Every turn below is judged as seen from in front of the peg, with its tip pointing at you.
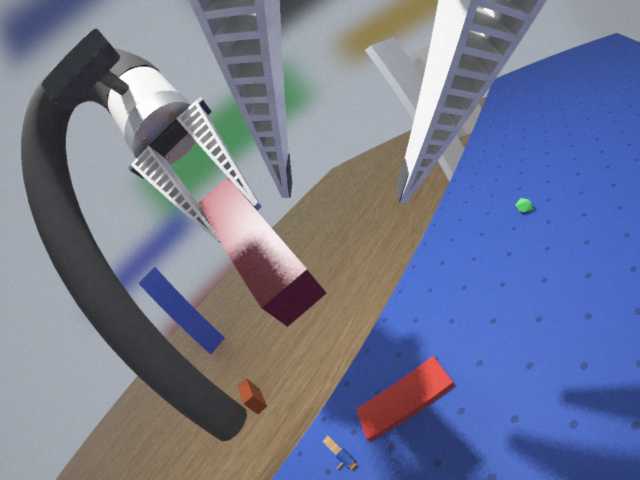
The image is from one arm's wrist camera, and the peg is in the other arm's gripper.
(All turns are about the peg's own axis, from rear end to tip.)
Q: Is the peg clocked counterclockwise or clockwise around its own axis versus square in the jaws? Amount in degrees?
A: clockwise, 4°

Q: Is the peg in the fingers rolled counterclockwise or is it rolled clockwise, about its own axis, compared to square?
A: clockwise
